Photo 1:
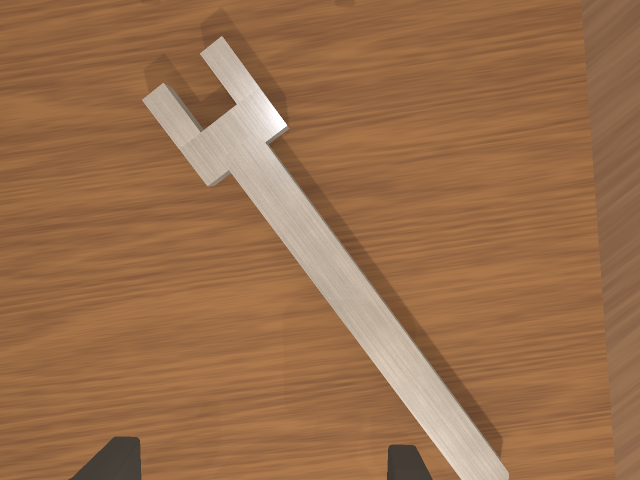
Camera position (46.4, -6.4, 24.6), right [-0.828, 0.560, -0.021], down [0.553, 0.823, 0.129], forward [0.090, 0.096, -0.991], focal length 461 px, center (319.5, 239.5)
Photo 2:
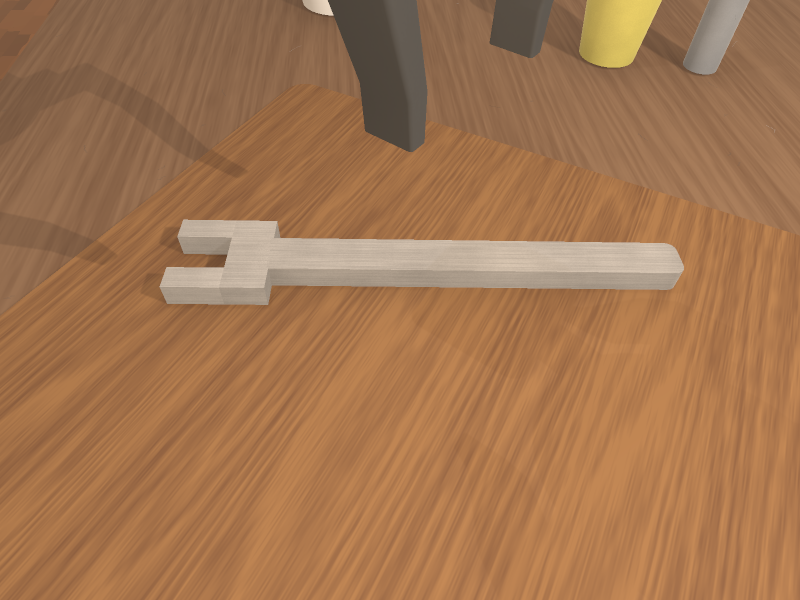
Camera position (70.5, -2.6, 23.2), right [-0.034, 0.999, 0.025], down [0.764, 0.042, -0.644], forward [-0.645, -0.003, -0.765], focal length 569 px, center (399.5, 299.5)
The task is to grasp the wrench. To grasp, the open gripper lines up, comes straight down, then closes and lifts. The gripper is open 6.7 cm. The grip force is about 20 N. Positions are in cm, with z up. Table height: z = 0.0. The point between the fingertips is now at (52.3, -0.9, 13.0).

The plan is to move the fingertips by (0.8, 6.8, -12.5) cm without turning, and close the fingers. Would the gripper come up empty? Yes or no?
Yes
